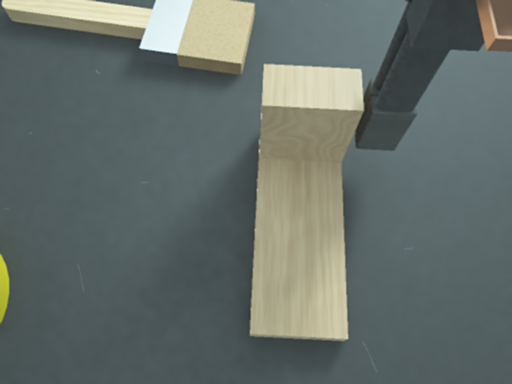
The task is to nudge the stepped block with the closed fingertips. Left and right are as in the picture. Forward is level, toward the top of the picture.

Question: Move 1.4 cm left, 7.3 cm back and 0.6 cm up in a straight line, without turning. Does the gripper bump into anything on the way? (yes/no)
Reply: no
